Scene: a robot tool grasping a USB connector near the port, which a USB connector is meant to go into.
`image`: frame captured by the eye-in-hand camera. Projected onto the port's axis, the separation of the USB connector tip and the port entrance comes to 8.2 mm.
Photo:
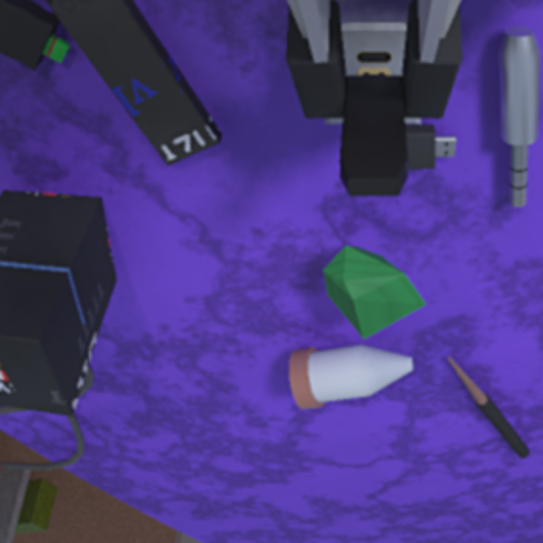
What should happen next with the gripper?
It's lined up and straight, so guide it straight in.
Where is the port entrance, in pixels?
[374, 57]
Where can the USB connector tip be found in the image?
[374, 71]
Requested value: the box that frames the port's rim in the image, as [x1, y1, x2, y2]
[357, 52, 390, 62]
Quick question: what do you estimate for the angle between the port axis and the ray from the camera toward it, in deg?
26 degrees
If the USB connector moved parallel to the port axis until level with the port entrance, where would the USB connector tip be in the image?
[374, 57]
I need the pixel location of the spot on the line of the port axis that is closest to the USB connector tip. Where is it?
[374, 71]
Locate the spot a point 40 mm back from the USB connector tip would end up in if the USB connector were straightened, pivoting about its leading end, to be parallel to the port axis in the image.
[374, 163]
